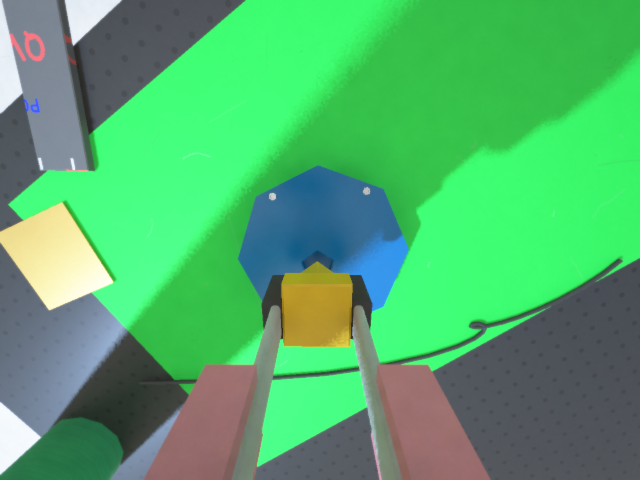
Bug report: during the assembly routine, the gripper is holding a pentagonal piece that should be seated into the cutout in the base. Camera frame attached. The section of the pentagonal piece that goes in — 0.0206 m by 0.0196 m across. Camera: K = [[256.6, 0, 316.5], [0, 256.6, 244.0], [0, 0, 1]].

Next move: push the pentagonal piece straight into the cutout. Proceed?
Not yet. Roll the pentagonal piece 3 degrees counterclockwise, as seen from its tail end. Then push it straight in.

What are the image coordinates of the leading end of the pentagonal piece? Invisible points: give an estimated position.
[317, 277]

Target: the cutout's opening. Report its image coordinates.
[317, 266]

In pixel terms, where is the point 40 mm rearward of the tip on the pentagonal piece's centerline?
[316, 307]

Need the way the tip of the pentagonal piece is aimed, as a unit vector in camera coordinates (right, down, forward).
[0.01, -0.23, 0.97]

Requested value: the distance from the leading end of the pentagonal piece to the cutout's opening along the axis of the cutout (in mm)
20.0 mm

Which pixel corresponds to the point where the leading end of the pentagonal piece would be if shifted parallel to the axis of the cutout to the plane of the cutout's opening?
[317, 267]

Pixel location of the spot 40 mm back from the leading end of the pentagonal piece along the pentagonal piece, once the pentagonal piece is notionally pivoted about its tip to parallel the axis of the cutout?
[316, 307]
